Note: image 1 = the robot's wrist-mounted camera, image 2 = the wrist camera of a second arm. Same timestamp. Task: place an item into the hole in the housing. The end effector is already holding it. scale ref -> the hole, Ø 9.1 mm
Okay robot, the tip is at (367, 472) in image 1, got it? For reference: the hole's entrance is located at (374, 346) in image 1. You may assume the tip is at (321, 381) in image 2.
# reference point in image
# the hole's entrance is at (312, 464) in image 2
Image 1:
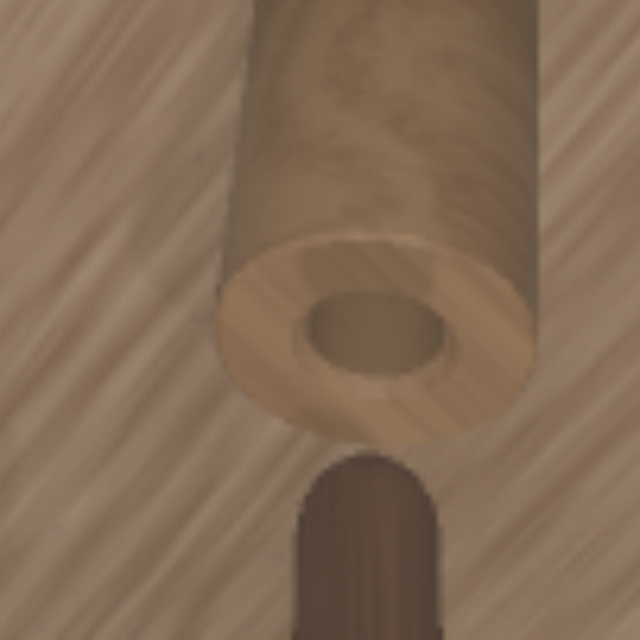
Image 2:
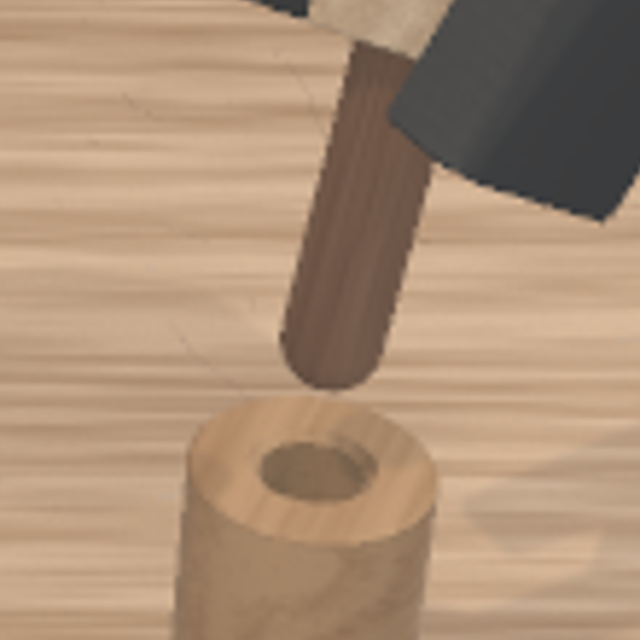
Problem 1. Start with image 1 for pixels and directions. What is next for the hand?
Tilt the item's back end 3° to the left and 6° further from the camera, pivoting on its tip. Then guide it straight in.
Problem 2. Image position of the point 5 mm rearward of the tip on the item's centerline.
(367, 545)
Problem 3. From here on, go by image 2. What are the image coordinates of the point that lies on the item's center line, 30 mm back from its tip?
(402, 70)
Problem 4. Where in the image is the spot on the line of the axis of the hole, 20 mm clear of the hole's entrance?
(335, 264)
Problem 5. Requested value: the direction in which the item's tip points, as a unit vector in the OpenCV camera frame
[-0.16, 0.88, 0.46]
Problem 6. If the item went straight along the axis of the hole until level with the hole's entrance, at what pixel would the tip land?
(312, 465)
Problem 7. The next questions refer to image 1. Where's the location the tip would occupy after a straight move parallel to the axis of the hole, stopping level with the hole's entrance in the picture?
(375, 347)
